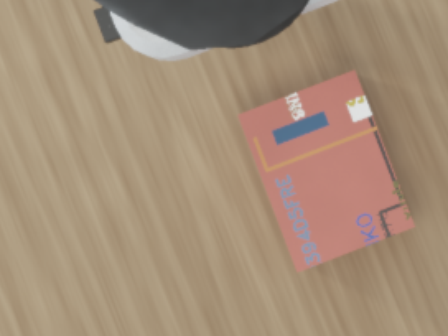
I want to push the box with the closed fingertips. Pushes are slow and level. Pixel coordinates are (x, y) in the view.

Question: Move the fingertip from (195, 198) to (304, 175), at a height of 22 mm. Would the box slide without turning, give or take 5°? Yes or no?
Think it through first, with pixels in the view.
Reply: In the view, it goes mostly right.
The center of mass is at (327, 169).
The push's line passes through the center of mass.
Pushing right, through the center of mass, slides it with almost no turn.
Answer: Yes
